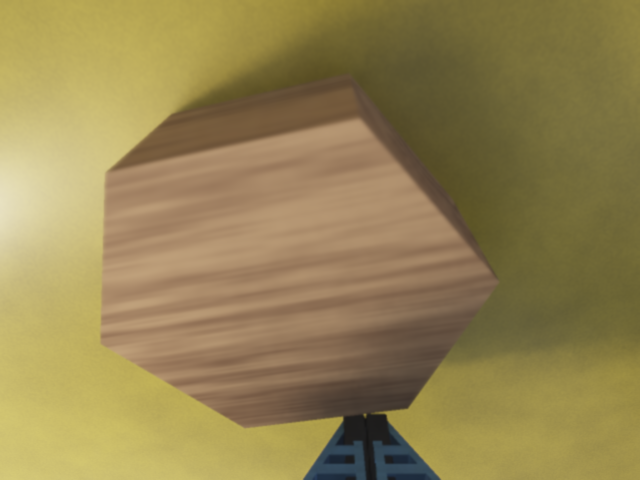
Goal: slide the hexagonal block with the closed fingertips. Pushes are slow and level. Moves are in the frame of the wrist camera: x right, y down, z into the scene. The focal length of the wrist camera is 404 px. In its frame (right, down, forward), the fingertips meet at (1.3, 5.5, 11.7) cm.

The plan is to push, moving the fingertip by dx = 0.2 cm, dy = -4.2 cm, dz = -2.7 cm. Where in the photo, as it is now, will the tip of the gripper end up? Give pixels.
(387, 299)

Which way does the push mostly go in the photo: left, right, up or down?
up

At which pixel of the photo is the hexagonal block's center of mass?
(292, 265)

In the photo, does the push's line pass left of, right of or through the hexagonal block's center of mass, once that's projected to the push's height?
Right of it

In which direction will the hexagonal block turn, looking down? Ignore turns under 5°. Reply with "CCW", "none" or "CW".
CCW
